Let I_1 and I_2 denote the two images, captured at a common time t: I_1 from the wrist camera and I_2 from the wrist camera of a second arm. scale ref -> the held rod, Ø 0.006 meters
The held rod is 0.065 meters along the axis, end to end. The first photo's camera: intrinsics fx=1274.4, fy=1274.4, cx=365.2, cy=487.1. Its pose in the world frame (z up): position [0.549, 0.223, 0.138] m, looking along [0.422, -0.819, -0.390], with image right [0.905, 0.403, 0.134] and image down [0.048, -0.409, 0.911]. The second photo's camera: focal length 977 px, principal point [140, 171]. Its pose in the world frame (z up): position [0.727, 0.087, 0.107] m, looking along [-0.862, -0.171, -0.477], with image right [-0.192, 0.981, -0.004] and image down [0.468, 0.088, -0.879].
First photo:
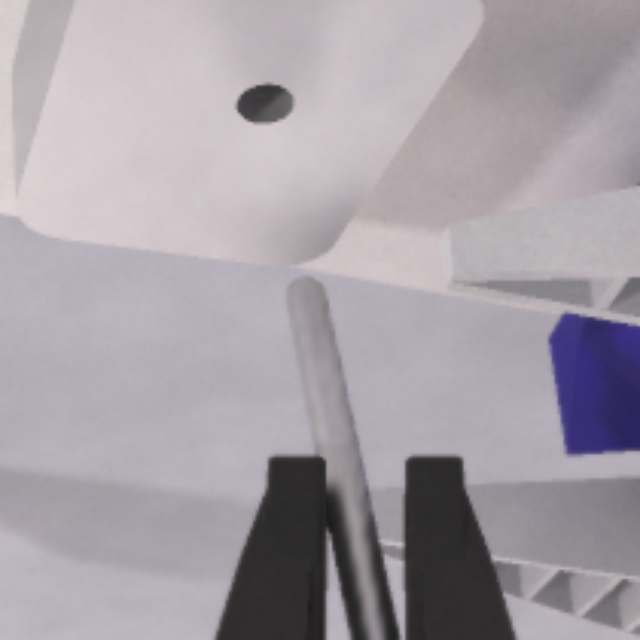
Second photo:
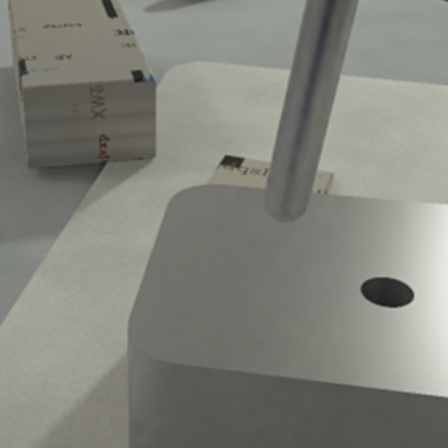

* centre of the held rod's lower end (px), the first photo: [302, 281]
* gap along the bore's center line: 16.3 mm
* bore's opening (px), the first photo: [265, 104]
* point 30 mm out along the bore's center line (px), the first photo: [290, 297]
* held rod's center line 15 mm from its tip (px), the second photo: [304, 118]

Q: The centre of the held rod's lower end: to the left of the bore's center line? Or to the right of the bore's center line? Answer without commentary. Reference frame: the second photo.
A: left
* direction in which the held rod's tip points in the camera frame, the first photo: [-0.18, -0.85, 0.49]
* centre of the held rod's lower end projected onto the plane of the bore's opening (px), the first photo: [289, 186]
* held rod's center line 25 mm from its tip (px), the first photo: [332, 428]

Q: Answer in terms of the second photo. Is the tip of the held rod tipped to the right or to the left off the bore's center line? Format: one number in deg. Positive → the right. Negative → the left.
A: -7
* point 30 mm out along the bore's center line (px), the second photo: [413, 105]
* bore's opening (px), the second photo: [387, 292]

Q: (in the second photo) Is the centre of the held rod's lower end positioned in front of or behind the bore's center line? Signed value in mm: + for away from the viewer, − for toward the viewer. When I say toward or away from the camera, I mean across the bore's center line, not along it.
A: -10.1
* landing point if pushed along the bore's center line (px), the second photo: [274, 318]
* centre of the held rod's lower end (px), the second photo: [281, 219]
